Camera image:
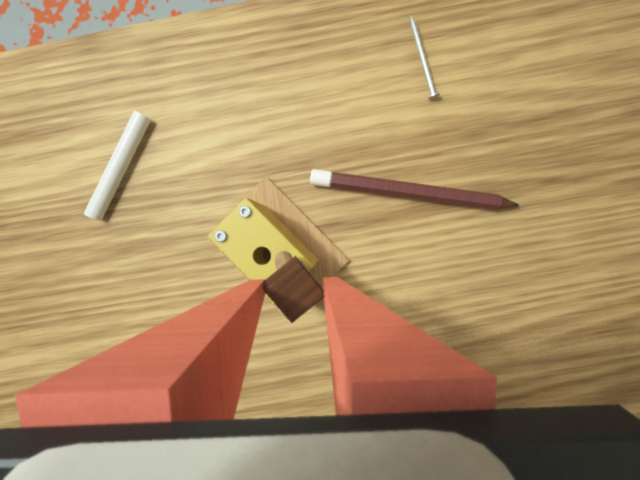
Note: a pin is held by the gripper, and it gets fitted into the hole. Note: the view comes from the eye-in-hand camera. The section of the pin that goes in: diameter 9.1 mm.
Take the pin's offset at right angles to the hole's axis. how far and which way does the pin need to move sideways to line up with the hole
13.2 mm left
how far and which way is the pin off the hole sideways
13.2 mm right
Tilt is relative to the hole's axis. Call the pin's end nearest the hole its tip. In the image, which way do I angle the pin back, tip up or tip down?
Tip down
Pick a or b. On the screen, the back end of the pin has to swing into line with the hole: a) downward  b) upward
b
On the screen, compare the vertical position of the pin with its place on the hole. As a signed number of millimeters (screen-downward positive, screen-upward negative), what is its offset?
+1.2 mm
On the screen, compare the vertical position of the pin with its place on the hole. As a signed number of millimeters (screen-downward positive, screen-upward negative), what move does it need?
-1.2 mm
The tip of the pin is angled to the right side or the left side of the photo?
It is angled to the left side.
